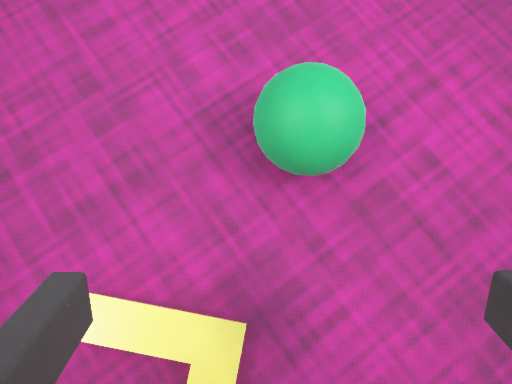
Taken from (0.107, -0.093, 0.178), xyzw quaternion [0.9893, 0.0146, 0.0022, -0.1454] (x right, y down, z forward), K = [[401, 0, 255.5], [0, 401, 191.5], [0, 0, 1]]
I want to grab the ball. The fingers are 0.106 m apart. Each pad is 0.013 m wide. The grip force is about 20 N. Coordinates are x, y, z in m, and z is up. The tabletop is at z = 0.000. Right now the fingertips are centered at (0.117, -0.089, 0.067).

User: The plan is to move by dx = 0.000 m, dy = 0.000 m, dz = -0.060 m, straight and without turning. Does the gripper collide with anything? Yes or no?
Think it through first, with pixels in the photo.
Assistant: Path of the gripper's tip: (289, 296) to (276, 302)
Height above the table: 0.067 m to 0.008 m
After 0.054 m, a finger hits the Z-shaped block at (140, 318).
Answer: Yes
